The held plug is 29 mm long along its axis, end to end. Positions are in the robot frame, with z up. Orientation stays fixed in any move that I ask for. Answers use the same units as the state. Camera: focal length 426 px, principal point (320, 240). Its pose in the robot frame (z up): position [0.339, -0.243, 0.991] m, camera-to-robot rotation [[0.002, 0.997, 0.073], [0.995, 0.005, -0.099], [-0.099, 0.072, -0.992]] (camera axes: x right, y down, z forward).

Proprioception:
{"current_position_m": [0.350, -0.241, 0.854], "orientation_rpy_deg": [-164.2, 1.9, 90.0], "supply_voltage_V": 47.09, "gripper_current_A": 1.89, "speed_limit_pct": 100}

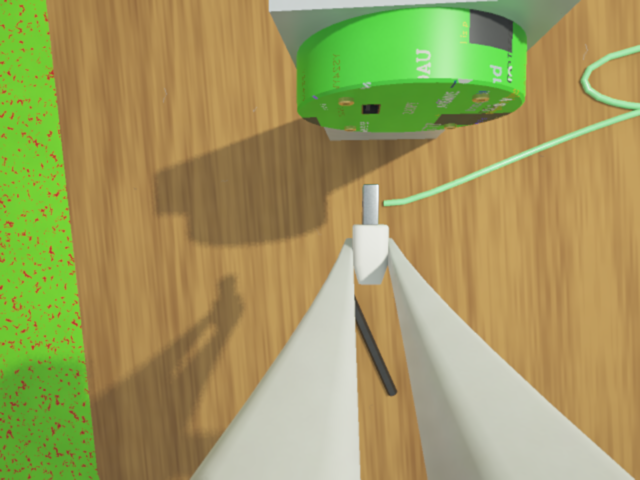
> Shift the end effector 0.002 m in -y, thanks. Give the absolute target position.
[0.350, -0.243, 0.854]
